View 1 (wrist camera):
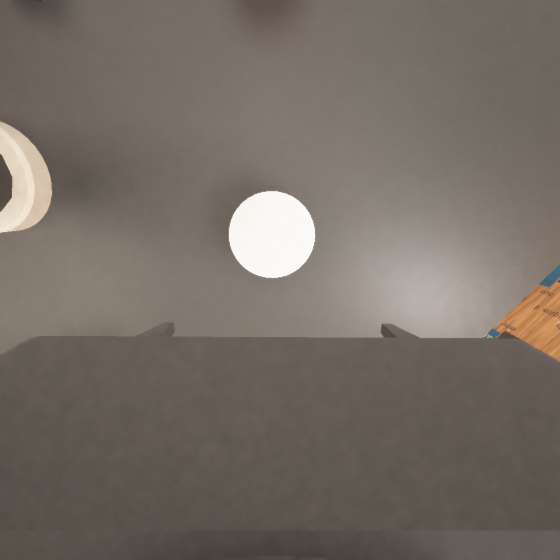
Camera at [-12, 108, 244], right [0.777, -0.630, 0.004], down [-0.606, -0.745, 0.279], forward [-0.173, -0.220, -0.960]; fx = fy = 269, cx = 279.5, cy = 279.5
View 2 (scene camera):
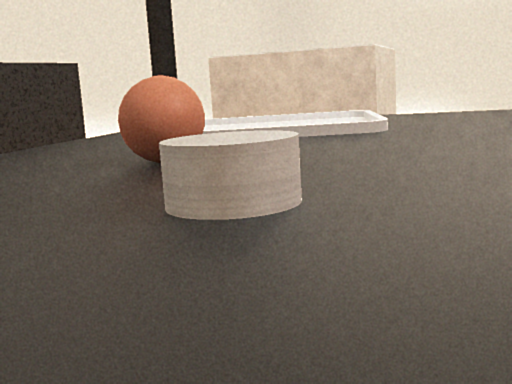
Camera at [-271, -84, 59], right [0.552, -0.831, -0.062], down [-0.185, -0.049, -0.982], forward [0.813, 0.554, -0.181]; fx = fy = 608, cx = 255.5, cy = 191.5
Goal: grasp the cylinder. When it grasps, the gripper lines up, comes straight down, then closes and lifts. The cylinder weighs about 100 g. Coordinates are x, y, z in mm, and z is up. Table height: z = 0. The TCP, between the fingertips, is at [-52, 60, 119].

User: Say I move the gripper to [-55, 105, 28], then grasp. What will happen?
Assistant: A finger hits the cylinder on the way in.
